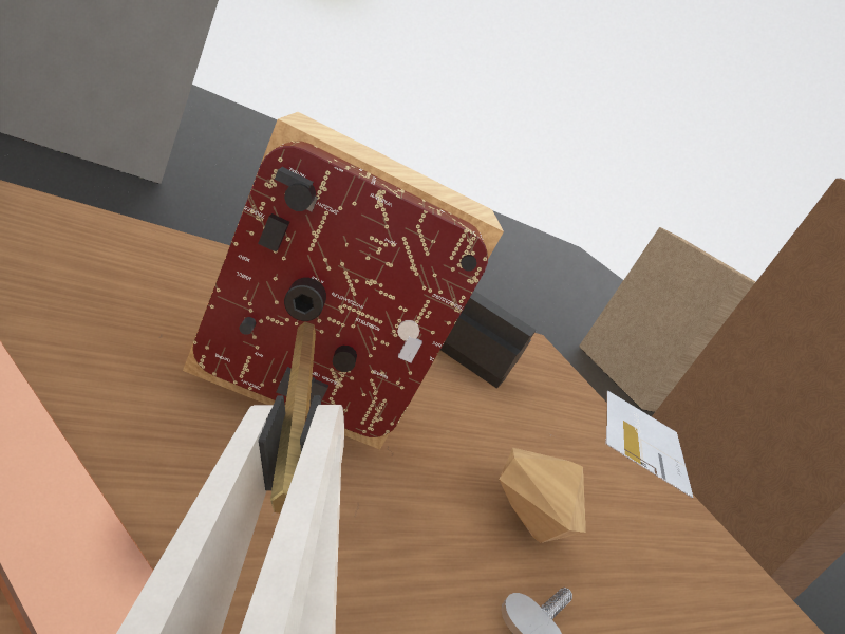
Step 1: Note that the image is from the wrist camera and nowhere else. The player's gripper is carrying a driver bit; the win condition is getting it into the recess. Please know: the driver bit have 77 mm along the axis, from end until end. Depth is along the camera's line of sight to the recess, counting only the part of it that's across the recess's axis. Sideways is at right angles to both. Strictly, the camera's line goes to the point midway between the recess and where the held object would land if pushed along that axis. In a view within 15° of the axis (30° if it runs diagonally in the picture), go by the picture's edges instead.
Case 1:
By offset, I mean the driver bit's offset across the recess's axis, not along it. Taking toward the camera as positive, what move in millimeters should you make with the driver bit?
3 mm

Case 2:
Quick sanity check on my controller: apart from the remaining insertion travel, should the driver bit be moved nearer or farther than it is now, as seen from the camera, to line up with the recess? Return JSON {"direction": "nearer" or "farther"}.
{"direction": "nearer"}

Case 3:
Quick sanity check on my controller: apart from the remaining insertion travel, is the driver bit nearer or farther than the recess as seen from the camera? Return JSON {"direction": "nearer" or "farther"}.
{"direction": "farther"}

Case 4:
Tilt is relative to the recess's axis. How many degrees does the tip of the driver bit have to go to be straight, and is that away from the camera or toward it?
5.4°, toward the camera

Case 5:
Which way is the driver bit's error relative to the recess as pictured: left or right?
Right

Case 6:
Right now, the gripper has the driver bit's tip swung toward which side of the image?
Left

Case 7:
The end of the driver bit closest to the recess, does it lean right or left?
It leans left.
